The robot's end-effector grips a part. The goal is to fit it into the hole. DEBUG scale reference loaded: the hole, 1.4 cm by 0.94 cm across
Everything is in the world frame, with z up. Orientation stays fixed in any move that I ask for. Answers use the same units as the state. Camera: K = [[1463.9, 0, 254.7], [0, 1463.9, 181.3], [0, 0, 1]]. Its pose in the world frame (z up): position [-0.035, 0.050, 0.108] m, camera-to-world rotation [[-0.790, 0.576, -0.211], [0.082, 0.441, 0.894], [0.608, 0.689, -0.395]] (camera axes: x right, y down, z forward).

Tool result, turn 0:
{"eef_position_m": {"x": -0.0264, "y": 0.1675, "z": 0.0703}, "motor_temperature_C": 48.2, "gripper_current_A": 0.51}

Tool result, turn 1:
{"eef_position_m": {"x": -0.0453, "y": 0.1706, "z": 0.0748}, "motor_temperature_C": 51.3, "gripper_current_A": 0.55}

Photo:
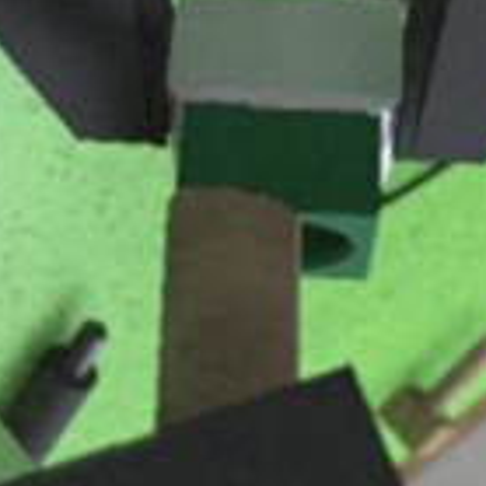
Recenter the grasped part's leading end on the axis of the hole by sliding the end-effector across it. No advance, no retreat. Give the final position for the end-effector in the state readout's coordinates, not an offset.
{"x": -0.0474, "y": 0.1785, "z": 0.0772}
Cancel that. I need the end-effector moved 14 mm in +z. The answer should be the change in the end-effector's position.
{"x": 0.0000, "y": 0.0000, "z": 0.0140}
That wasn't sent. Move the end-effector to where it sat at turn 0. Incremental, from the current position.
{"x": 0.0189, "y": -0.0031, "z": -0.0045}
